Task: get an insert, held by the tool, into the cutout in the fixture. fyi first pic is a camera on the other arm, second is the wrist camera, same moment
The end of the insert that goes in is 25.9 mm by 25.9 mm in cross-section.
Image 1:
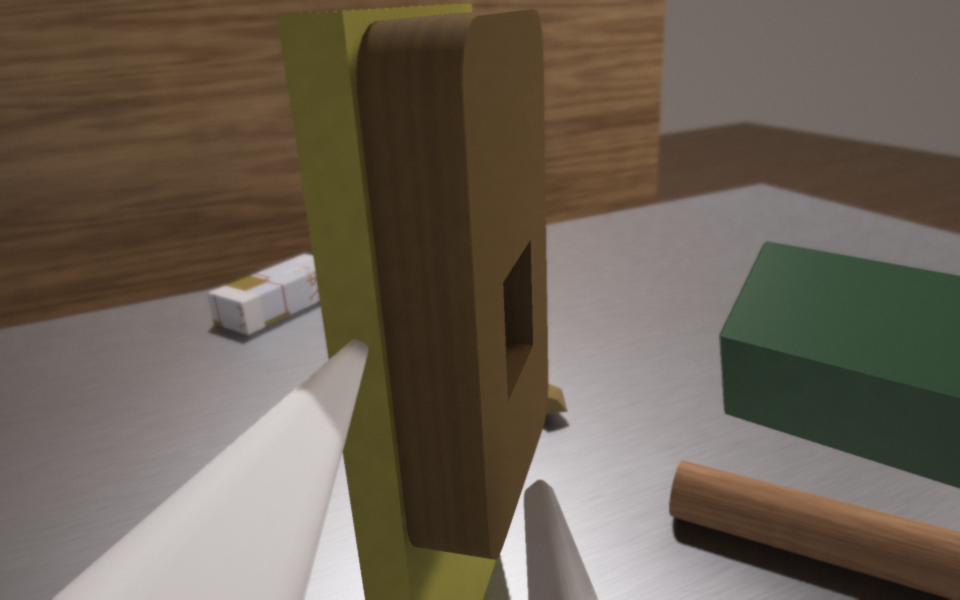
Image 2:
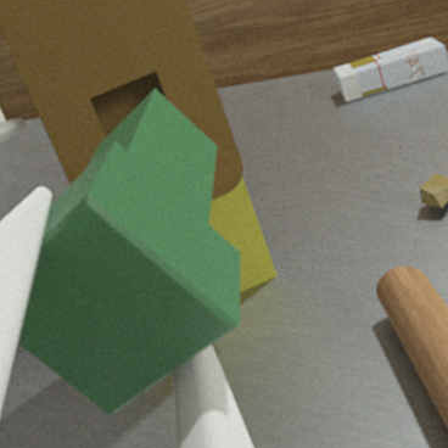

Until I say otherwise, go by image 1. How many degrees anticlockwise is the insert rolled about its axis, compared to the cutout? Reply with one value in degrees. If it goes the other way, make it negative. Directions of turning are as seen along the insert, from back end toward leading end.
27
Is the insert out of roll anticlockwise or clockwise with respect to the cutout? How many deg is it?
Anticlockwise, 27°
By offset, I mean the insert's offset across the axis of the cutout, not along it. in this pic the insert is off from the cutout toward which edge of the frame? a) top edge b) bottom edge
a
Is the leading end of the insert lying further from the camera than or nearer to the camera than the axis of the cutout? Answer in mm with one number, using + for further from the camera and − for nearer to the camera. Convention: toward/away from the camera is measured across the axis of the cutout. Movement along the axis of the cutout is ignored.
-0.3
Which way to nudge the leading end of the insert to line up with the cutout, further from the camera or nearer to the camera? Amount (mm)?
Further, 0.3 mm
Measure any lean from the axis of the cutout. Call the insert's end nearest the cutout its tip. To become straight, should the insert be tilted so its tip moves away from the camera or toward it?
It should be tilted so its tip moves toward the camera.
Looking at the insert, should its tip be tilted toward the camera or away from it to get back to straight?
toward
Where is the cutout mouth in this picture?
x=519, y=317
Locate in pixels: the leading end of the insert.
x=743, y=328
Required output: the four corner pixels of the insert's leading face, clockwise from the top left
x=763, y=244, x=762, y=323, x=723, y=409, x=718, y=335
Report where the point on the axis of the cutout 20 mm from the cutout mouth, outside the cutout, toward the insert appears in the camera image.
x=610, y=323
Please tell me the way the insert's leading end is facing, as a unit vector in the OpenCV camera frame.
[-0.81, -0.23, 0.54]
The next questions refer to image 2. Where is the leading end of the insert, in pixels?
x=157, y=144
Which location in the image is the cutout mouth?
x=135, y=117
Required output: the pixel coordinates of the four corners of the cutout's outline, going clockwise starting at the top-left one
x=89, y=98, x=156, y=70, x=180, y=135, x=116, y=162
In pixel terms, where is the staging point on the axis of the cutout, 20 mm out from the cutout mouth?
x=144, y=128
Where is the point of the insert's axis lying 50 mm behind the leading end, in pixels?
x=128, y=229
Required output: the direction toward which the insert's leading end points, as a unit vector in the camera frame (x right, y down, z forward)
[0.17, -0.41, 0.90]
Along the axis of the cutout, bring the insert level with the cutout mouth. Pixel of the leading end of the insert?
x=135, y=115
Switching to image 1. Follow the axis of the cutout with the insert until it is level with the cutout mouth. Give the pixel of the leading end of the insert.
x=519, y=314
